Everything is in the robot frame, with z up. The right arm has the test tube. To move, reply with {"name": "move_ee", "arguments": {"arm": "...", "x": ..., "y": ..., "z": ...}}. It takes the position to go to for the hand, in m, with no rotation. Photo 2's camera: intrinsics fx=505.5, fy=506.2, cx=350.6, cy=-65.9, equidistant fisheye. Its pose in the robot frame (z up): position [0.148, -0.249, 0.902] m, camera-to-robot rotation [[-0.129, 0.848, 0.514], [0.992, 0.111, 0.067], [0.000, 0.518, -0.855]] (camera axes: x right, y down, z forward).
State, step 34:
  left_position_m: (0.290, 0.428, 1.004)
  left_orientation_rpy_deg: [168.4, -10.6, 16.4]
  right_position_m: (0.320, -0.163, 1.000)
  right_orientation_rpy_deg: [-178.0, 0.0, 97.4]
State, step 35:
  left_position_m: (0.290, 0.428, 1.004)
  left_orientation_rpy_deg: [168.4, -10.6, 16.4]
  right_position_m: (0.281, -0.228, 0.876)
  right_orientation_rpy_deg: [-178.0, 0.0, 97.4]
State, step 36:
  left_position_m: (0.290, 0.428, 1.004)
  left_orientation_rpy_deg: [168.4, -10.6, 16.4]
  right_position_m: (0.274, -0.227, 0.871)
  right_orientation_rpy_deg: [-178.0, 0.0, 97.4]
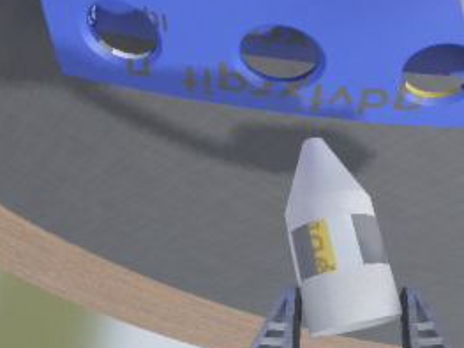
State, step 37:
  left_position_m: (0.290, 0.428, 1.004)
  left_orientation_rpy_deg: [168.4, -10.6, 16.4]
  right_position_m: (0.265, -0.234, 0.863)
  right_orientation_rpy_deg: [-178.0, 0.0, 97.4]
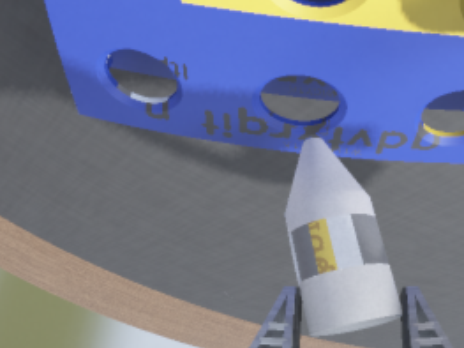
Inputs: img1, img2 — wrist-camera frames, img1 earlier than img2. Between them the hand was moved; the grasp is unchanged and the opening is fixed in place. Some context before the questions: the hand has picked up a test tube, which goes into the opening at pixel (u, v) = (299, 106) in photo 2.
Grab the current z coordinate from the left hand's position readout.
1.004 m
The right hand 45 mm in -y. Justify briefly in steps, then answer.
Now at (0.265, -0.234, 0.863)
Move by (0.000, -0.045, 0.000)
x: 0.265 + 0.000 = 0.265
y: -0.234 - 0.045 = -0.279
z: 0.863 + 0.000 = 0.863
Final answer: {"name": "move_ee", "arguments": {"arm": "right", "x": 0.265, "y": -0.279, "z": 0.863}}
